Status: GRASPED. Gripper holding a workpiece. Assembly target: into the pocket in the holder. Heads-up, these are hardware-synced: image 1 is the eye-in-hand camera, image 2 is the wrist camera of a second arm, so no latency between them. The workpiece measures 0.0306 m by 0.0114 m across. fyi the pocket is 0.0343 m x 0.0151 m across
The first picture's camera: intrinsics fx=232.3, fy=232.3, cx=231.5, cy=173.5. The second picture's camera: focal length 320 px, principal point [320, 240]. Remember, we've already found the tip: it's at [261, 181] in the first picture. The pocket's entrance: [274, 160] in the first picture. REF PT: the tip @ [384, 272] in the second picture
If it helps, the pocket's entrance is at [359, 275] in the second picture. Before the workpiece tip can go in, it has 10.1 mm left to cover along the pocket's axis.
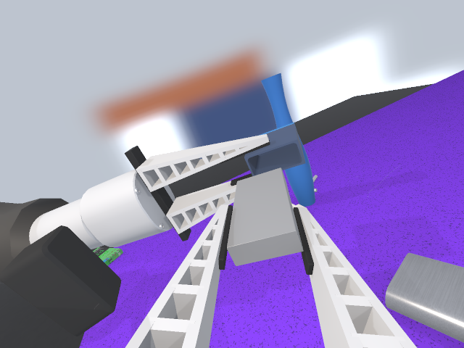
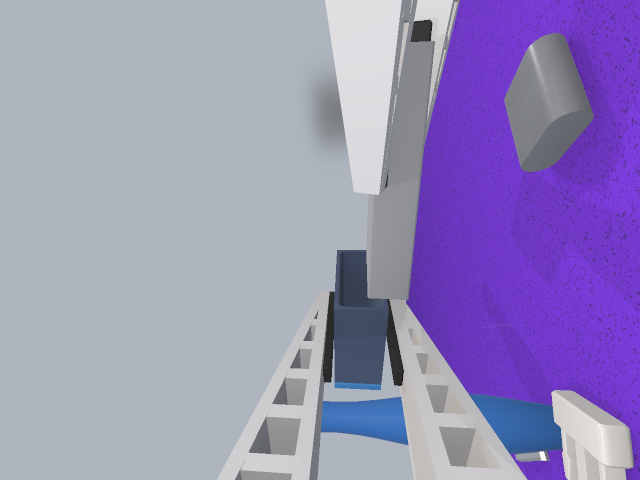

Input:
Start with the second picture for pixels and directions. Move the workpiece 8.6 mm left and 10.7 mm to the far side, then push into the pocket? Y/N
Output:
No. Swing the workpiece's back end 5° to the near side, pivoting on its tip. Roll it 2° counterclockwise, as seen from its back end. Then make that move, and push it straight in.
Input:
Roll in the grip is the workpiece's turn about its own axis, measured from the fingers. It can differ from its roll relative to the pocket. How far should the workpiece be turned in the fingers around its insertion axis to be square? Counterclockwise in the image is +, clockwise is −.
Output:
-21°
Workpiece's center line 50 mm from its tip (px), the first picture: [263, 230]
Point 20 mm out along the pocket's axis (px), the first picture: [273, 174]
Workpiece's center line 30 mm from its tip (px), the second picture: [390, 181]
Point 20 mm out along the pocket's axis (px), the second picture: [361, 228]
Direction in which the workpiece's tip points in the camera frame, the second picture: [0.03, 0.91, 0.41]
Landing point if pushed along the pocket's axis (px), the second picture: [382, 296]
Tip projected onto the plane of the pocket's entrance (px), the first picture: [262, 174]
